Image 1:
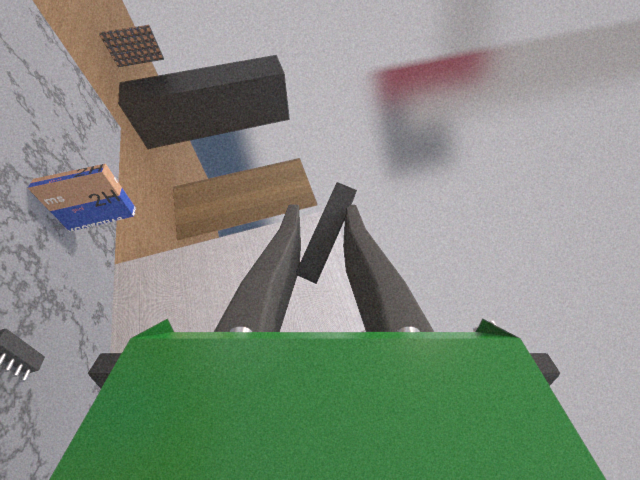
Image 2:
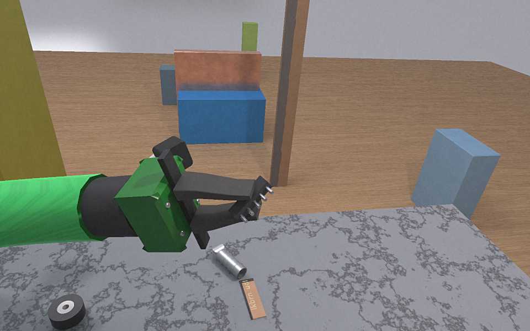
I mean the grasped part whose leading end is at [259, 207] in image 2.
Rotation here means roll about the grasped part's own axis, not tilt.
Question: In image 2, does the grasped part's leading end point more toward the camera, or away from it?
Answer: Toward
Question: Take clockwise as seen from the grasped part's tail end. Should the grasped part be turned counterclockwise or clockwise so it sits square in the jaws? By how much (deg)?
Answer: 24° counterclockwise
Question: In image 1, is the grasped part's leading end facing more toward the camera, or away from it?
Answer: Away
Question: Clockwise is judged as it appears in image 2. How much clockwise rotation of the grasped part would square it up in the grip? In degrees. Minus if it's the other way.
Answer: 24
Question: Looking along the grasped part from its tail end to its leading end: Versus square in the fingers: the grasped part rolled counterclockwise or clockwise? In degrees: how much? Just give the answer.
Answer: 24° clockwise
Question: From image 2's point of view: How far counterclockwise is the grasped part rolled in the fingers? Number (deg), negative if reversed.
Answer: 24
